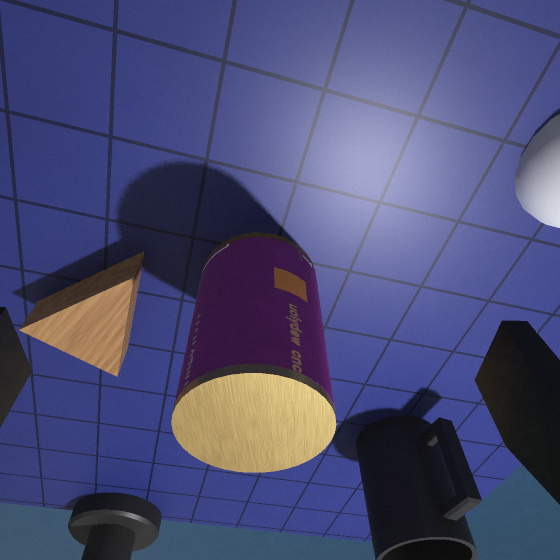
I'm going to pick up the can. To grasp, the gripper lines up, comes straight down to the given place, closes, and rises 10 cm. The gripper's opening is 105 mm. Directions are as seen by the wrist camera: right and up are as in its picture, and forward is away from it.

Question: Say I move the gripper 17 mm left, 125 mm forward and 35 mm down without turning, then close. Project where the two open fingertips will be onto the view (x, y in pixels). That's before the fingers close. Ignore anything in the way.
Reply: [131, 377] and [340, 381]

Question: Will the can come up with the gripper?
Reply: Yes.

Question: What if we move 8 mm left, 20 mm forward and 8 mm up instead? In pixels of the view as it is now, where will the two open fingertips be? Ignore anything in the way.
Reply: [32, 300] and [422, 311]
